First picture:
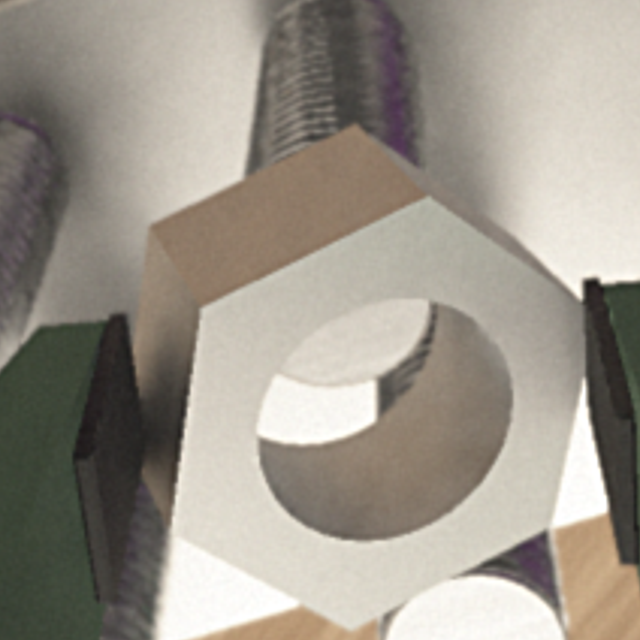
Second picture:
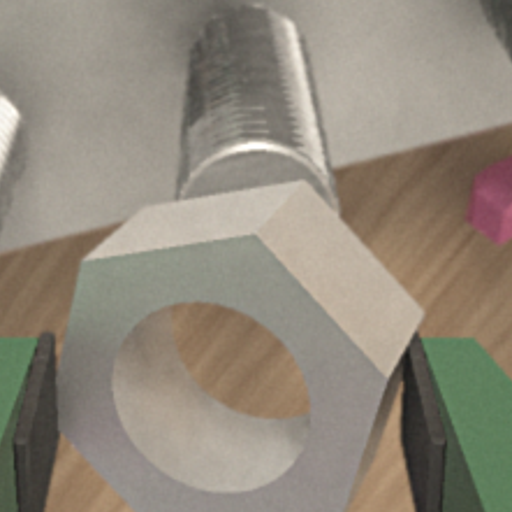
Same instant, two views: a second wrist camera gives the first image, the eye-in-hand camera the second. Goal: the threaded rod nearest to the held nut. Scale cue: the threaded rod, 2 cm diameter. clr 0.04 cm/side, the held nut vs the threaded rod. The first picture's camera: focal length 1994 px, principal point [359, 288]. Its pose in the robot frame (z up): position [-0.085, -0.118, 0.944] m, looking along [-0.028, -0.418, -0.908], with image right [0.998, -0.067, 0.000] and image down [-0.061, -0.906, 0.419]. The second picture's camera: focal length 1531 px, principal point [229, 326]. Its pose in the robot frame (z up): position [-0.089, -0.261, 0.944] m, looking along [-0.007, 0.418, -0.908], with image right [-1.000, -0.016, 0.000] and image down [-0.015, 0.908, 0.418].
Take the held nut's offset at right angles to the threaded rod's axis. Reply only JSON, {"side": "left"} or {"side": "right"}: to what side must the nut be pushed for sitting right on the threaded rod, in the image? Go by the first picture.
{"side": "right"}

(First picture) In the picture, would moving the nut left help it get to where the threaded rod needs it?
No

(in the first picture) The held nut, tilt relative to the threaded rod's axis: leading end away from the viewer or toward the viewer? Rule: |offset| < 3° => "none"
none

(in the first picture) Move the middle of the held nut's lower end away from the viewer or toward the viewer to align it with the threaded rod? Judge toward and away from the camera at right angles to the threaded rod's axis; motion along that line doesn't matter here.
away

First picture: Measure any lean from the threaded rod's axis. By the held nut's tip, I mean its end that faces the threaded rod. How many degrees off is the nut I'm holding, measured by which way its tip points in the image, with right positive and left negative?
-19°
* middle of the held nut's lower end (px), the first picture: [320, 332]
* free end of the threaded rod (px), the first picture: [332, 299]
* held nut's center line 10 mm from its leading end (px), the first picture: [358, 383]
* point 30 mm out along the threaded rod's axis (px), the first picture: [327, 458]
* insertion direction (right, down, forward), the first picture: [0.00, -0.42, 0.91]
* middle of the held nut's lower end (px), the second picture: [261, 332]
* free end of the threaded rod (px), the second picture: [256, 222]
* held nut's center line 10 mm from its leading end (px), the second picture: [232, 370]
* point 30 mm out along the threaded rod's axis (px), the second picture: [261, 330]
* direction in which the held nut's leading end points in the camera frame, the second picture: [0.32, -0.38, 0.87]
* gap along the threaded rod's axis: 18.5 mm
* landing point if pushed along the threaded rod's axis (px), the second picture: [258, 267]
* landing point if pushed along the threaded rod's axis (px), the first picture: [324, 244]
